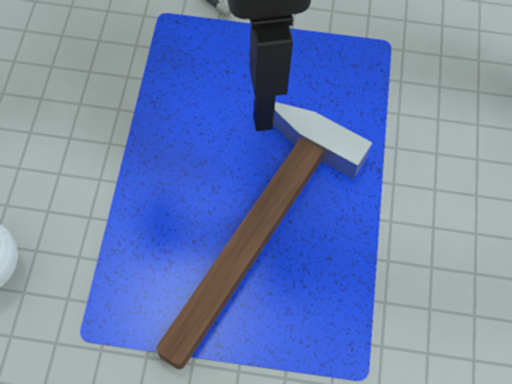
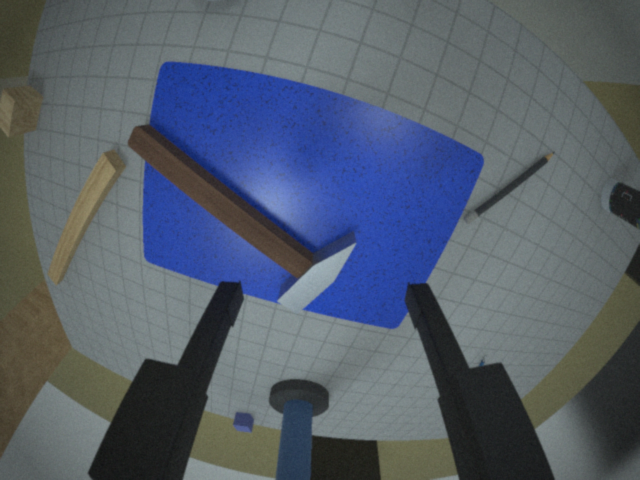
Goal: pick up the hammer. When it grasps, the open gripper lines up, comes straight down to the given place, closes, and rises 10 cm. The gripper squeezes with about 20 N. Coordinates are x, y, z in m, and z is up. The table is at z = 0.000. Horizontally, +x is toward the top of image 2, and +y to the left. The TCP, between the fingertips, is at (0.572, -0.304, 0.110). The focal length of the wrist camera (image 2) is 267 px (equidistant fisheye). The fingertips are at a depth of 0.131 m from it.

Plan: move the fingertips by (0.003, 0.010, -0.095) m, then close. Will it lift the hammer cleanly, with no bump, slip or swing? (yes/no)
no

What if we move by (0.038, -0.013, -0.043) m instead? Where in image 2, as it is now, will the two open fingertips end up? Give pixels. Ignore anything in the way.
(276, 193) and (416, 196)

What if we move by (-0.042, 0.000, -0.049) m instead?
(268, 294) and (380, 295)

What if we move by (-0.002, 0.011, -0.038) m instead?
(243, 256) and (374, 257)

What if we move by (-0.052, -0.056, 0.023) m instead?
(347, 388) and (478, 373)

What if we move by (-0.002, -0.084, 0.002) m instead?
(406, 298) and (527, 289)

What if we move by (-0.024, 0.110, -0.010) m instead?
(115, 296) and (212, 308)

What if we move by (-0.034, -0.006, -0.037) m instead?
(271, 297) and (392, 298)

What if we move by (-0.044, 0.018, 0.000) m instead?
(228, 344) and (364, 349)
